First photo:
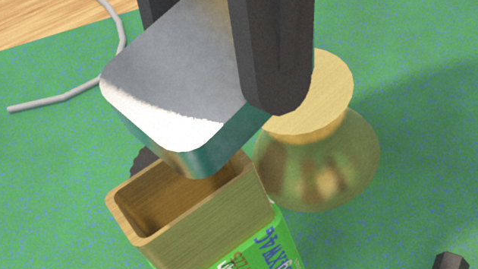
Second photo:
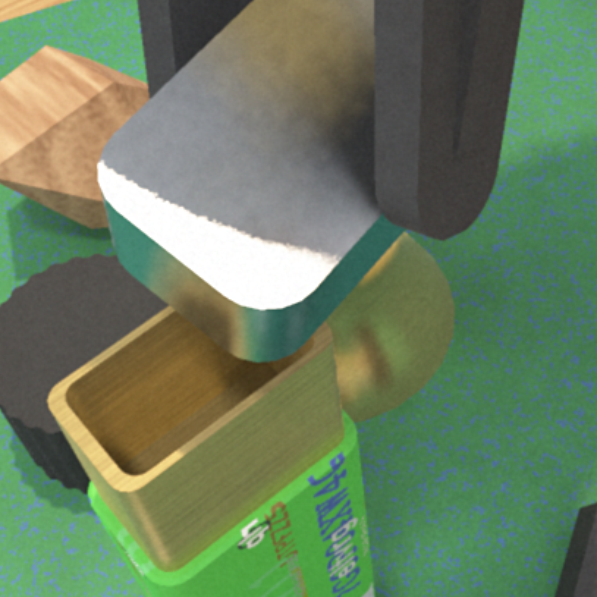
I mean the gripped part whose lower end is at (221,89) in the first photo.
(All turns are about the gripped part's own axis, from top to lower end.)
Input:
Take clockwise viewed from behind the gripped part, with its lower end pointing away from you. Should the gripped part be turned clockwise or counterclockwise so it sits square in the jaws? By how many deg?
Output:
Counterclockwise, 2.1°
